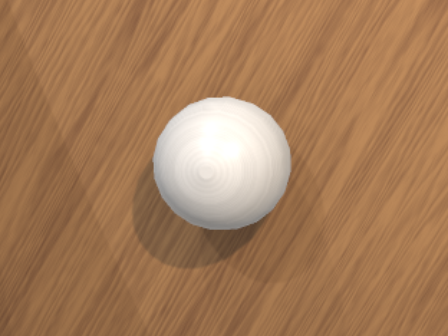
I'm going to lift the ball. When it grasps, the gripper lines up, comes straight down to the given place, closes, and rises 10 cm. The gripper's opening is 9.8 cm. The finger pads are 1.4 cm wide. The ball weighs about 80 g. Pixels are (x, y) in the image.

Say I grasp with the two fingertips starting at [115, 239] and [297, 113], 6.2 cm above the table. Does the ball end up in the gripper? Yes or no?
No
